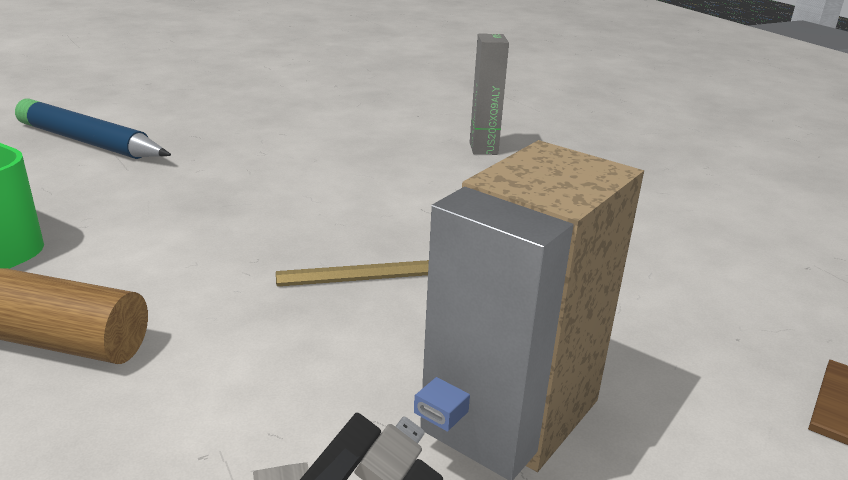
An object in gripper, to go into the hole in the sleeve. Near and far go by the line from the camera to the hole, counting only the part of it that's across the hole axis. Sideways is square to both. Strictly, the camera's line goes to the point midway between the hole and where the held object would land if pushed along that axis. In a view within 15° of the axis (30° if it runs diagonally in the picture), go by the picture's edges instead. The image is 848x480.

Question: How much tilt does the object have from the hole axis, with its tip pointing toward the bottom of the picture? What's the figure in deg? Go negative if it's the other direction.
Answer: -10
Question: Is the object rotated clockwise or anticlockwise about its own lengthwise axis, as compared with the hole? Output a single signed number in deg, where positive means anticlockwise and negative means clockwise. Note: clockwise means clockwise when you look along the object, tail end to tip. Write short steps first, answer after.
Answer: Across its tip, its midline runs from (402, 417) to (424, 433)
Matched to the hole, that would run from (401, 420) to (425, 429)
So it's rolled about 24° clockwise
Answer: -24
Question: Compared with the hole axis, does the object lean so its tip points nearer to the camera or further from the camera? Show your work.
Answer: Tip at (413, 425)
20 mm back along its center line: (381, 469)
If it were straight, that would be at (369, 464)
The difference has a component of 4.4 px nearer to the camera
At about 1.95 px/mm, that's 4.4 / 1.95 = 2.3 mm
Its tail end leans asin(2.3 / 20) = 7° that way, so its tip points further from the camera
Answer: further
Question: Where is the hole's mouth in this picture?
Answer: (431, 413)
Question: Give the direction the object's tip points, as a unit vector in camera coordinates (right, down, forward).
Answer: [0.43, -0.42, 0.80]
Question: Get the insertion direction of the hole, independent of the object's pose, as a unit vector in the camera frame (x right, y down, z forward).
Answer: [0.60, -0.37, 0.71]
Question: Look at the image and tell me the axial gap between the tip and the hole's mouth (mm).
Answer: 8.1
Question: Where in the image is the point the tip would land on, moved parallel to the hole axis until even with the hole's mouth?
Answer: (429, 410)
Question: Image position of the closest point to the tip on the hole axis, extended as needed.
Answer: (415, 427)
